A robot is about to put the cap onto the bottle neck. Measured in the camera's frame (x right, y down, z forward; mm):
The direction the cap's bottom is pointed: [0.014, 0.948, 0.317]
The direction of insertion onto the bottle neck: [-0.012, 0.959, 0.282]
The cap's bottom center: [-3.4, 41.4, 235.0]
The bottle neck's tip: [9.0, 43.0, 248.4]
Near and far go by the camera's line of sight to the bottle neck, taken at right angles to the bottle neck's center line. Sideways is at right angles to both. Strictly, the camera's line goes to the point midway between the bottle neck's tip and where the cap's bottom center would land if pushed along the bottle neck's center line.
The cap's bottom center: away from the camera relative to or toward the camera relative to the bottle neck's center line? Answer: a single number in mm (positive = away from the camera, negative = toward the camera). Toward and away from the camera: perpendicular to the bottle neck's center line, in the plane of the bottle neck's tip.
-12.6
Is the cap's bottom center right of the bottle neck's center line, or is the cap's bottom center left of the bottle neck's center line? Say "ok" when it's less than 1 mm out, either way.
left
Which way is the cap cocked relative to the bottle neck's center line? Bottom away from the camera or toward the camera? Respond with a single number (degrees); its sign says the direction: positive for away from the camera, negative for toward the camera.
2
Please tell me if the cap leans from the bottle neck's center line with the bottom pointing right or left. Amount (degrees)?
right, 1 degree
